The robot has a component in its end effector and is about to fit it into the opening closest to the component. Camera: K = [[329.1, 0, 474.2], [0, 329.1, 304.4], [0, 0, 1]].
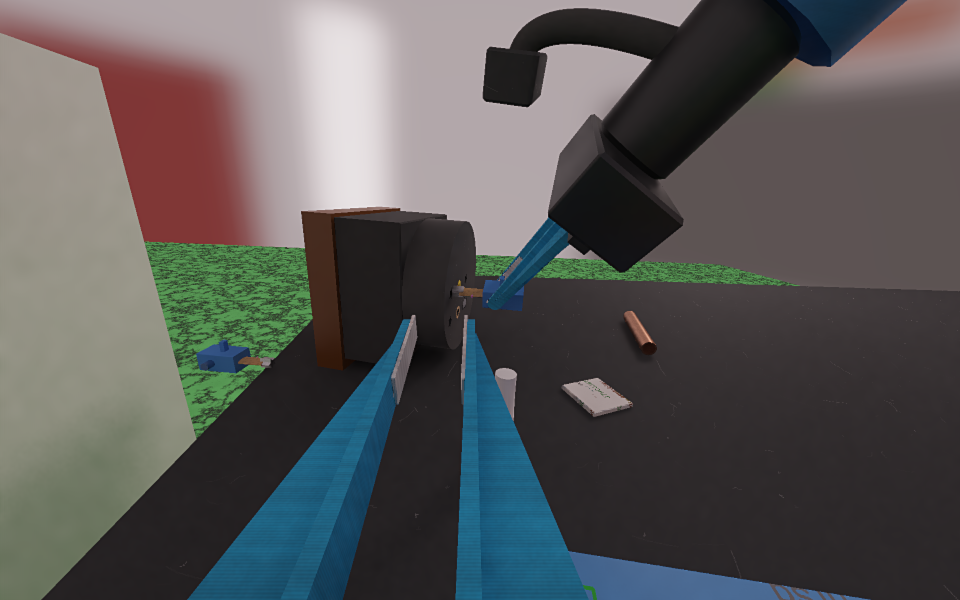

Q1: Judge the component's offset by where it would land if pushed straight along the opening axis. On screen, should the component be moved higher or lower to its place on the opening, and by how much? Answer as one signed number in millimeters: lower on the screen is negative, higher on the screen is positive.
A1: -2.5 mm
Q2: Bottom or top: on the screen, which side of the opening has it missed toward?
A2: top
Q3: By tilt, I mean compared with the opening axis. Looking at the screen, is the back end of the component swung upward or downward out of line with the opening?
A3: upward
